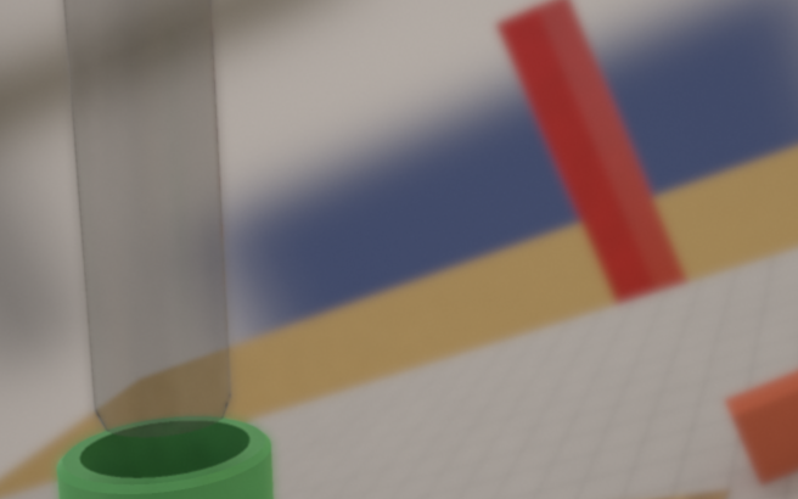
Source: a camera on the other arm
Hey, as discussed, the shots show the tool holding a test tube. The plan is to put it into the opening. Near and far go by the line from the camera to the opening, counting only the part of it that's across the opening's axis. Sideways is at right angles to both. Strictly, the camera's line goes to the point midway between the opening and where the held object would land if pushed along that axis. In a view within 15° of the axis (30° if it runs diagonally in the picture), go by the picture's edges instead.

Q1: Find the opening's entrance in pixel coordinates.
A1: [167, 446]
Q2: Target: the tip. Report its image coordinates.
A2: [165, 416]
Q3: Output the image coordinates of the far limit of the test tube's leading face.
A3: [164, 399]
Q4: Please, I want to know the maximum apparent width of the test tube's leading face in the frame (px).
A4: 125 px
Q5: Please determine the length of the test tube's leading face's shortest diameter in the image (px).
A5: 36 px
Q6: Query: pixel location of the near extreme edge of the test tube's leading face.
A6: [166, 436]
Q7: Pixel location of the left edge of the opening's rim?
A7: [79, 457]
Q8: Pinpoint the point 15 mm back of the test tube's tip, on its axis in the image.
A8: [150, 177]
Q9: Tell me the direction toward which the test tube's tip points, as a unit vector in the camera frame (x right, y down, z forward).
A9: [0.00, 0.98, 0.18]
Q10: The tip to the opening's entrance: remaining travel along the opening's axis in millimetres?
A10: 2.0 mm
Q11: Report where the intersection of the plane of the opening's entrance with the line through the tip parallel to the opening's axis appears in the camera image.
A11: [167, 446]
